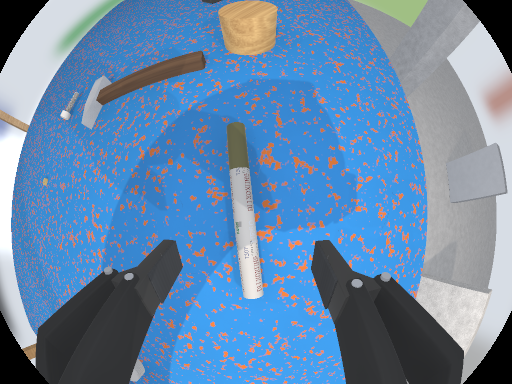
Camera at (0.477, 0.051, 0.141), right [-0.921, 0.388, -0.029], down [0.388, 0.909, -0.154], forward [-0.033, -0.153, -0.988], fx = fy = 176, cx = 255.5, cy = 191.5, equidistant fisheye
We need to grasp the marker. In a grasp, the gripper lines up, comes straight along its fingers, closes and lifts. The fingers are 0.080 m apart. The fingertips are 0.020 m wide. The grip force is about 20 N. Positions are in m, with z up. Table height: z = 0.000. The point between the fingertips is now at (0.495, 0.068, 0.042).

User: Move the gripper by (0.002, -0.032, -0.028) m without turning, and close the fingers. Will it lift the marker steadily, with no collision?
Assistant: Yes.
